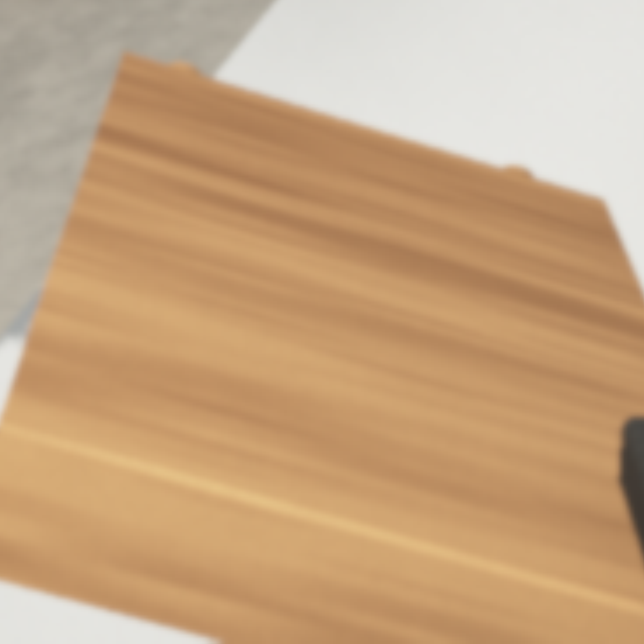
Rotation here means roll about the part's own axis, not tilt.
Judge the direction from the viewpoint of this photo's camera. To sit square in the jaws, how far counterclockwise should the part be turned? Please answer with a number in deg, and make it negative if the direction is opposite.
18

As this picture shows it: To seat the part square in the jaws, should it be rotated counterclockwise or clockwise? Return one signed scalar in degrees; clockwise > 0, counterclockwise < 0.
-18
